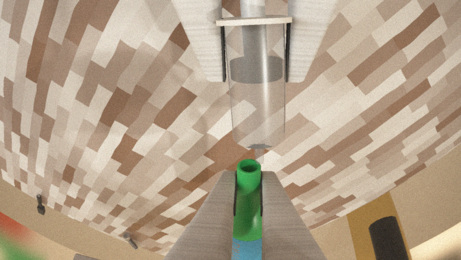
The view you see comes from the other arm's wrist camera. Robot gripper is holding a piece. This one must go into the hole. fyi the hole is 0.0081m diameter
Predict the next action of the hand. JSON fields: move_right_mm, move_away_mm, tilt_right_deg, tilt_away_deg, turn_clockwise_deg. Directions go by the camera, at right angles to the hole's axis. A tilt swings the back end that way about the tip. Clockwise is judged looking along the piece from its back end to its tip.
{"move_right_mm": -4.5, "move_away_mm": -0.6, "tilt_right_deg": 3, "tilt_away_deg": -5, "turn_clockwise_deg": 0}
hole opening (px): [249, 165]
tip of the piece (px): [259, 162]
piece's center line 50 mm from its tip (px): [254, 42]
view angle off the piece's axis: 55°
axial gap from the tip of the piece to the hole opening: 1.9 mm
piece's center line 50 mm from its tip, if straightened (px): [263, 44]
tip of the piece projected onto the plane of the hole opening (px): [259, 165]
